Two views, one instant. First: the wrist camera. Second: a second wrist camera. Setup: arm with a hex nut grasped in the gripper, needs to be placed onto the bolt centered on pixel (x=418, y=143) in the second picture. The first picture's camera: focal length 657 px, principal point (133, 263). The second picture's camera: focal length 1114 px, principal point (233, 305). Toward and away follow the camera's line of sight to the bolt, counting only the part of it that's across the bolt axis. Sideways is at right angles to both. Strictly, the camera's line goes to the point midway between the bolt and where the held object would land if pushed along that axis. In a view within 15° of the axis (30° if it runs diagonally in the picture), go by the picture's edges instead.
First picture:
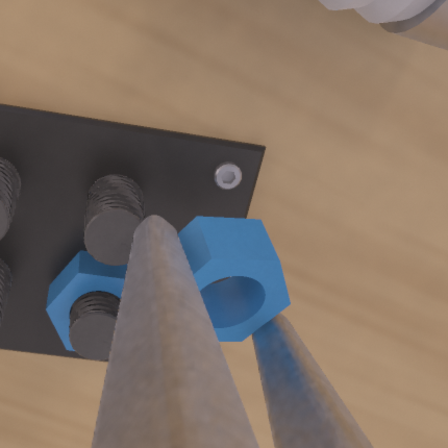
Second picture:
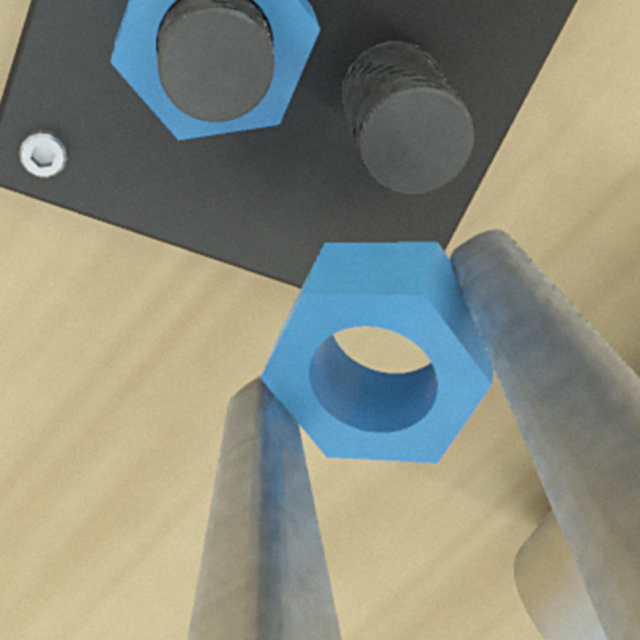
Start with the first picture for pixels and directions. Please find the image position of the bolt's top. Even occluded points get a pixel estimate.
(115, 238)
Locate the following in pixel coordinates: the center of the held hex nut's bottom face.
(212, 259)
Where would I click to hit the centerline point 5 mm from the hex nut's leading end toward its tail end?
(221, 284)
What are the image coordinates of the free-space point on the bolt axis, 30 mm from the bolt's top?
(116, 358)
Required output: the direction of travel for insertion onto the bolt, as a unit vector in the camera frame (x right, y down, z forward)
[-0.03, -0.48, 0.88]
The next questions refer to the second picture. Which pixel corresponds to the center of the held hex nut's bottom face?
(388, 323)
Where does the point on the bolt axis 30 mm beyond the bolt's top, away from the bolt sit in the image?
(503, 312)
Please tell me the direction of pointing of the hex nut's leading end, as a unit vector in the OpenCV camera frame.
[0.27, -0.52, 0.81]
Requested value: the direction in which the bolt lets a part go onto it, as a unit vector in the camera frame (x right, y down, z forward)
[-0.03, -0.48, 0.88]
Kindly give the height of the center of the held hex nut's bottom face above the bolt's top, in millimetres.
7
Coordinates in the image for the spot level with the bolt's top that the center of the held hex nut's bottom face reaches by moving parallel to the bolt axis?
(376, 284)
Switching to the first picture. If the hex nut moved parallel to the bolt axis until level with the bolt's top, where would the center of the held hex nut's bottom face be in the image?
(206, 237)
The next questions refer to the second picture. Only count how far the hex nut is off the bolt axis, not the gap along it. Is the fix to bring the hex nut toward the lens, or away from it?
Toward the lens, 11 mm.
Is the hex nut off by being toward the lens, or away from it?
Away from the lens, 11 mm.
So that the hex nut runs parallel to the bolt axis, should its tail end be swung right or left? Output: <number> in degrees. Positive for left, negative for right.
-17
